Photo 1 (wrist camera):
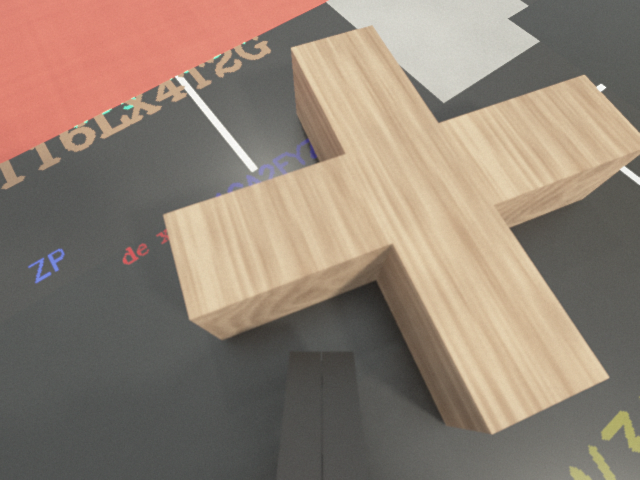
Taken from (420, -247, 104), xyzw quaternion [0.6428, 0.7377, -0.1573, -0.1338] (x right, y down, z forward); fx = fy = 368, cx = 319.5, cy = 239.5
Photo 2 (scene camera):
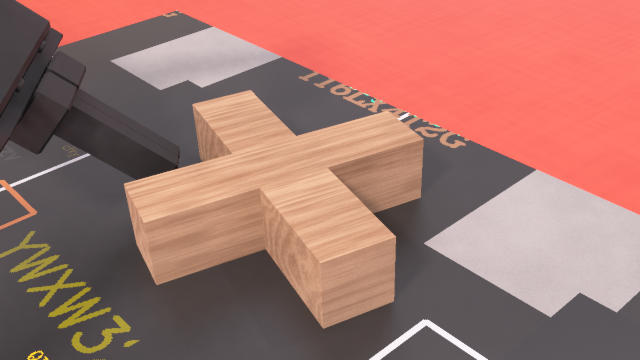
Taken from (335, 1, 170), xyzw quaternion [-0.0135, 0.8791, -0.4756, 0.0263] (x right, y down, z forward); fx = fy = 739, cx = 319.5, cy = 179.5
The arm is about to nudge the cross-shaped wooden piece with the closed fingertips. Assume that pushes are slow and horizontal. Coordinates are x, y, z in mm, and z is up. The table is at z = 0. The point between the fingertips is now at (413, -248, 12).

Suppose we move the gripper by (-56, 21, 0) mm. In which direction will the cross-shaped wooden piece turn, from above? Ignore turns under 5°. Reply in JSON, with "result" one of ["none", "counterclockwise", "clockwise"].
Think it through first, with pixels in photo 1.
The push goes from (321, 370) to (418, 182).
In photo 1, it goes mostly up.
The center of mass is at (405, 205).
The push's line passes through the center of mass.
Pushing up, through the center of mass, slides it with almost no turn.
Answer: {"result": "none"}
